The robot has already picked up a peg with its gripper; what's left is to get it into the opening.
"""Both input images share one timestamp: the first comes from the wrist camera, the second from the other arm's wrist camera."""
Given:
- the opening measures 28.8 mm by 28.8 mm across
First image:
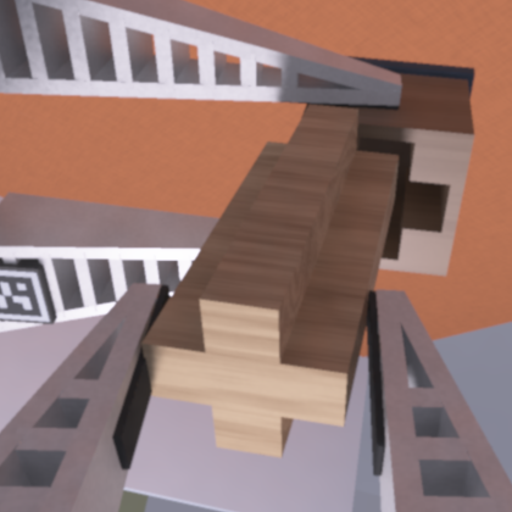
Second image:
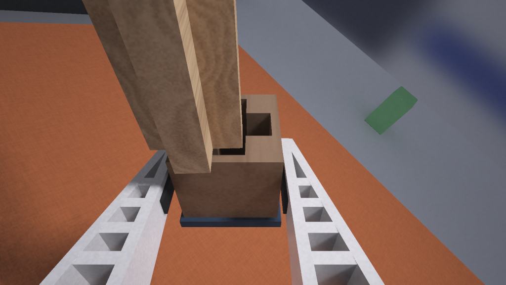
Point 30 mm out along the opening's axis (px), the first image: (368, 285)
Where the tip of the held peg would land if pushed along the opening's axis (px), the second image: (199, 145)

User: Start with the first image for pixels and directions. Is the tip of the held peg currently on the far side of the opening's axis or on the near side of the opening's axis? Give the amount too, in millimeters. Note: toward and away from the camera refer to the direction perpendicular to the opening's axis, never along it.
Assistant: Near side, 7.4 mm
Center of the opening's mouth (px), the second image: (228, 123)
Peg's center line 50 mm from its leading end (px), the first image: (269, 323)
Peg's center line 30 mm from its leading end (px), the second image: (175, 42)
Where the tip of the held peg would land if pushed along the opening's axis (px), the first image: (333, 162)
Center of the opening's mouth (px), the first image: (378, 202)
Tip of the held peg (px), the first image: (331, 170)
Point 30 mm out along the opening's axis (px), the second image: (221, 34)

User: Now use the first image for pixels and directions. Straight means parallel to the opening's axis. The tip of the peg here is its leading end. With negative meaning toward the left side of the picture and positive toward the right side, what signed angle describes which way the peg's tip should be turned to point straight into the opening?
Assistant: -4°

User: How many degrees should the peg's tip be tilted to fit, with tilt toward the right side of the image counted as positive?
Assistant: -4°

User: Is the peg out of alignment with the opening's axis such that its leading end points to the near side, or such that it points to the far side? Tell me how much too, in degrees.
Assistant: 0 degrees

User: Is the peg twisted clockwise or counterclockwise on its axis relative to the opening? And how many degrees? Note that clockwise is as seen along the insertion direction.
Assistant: Counterclockwise, 1 degree
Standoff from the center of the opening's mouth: 3.5 mm
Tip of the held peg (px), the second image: (198, 137)
